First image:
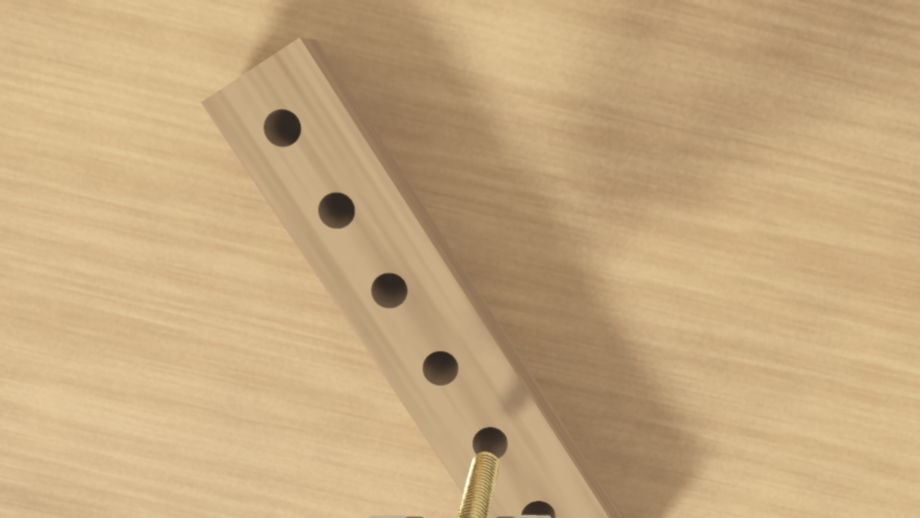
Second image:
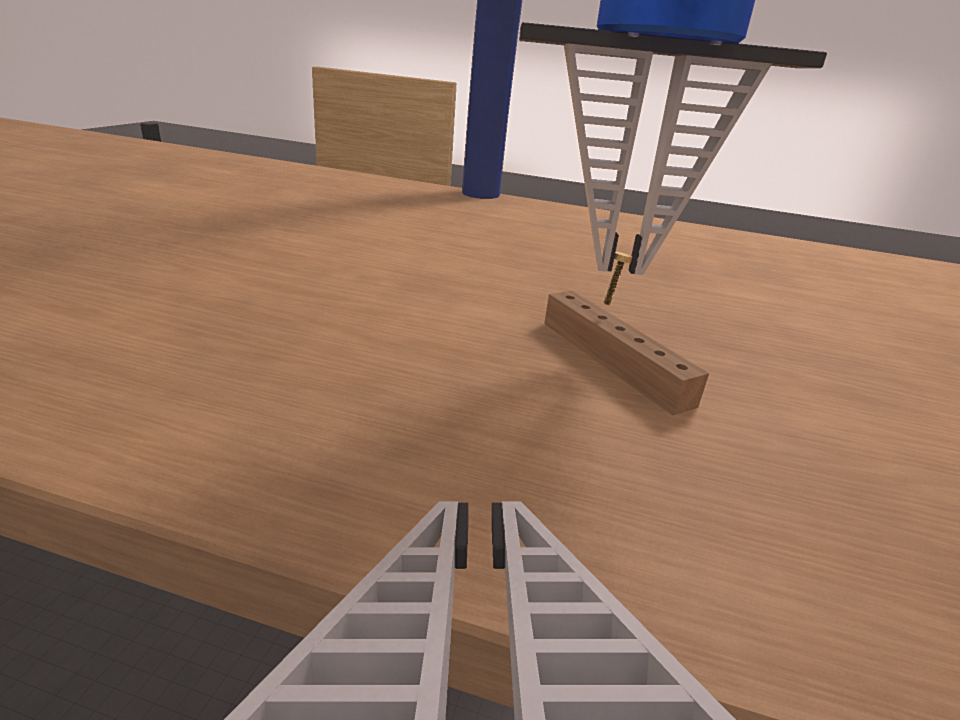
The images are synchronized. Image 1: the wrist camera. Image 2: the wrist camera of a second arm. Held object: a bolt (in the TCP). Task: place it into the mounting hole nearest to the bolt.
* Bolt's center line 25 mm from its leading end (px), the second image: [622, 257]
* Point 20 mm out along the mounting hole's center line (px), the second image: [609, 281]
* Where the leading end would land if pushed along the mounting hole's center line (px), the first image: [484, 443]
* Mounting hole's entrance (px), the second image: [602, 317]
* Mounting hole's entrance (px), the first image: [490, 443]
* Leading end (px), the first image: [486, 463]
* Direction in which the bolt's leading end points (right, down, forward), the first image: [0.15, -0.32, 0.94]
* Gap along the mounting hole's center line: 7.6 mm
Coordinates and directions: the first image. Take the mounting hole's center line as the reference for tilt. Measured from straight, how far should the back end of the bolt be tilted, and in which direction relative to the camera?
7°, toward the camera
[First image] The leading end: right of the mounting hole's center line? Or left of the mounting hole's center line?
Left
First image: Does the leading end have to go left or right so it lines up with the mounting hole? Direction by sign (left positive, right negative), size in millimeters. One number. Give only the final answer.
-0.8
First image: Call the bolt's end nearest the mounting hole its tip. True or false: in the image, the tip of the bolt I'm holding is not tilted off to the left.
True
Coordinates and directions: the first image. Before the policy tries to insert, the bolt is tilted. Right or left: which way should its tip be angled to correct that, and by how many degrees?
Left, 9 degrees
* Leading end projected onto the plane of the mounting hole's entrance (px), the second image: [603, 317]
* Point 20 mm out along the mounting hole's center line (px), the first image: [494, 499]
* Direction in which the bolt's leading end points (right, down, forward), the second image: [-0.24, 0.90, 0.35]
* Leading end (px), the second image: [606, 304]
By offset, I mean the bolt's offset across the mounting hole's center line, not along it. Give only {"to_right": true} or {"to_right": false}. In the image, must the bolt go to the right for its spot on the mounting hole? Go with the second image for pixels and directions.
{"to_right": false}
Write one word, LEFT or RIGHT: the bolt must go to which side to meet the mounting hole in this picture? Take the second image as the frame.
LEFT
